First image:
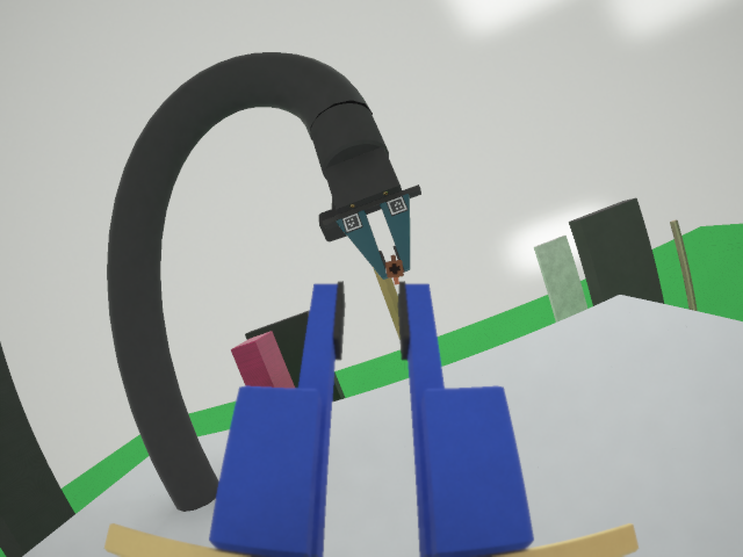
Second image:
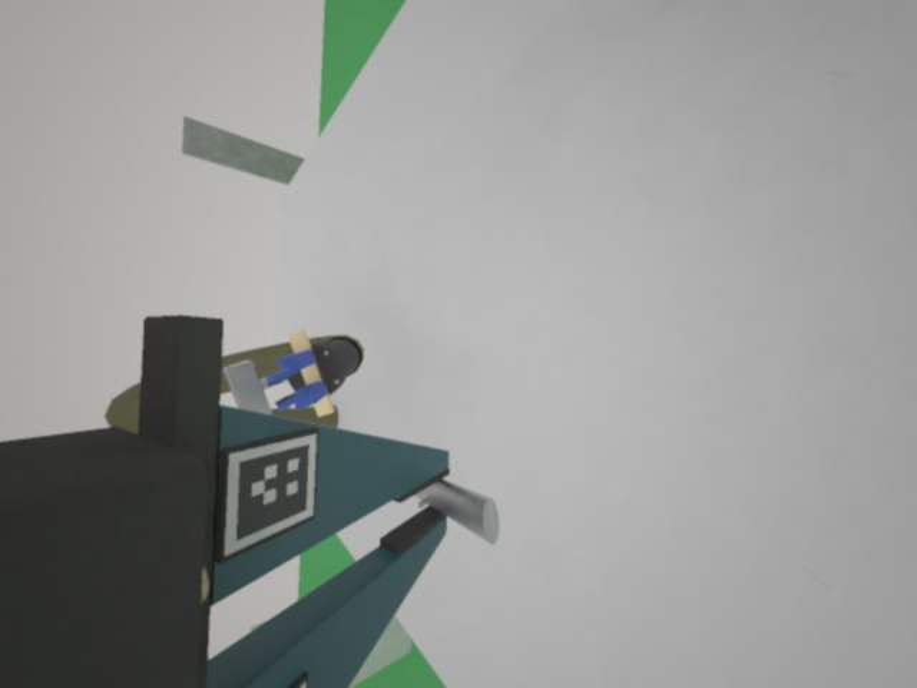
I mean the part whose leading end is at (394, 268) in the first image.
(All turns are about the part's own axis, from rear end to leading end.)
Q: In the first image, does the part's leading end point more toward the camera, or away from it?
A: toward
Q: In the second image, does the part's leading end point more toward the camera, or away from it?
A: away
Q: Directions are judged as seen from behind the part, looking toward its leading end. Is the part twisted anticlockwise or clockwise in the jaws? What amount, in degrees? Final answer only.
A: anticlockwise, 12.7°
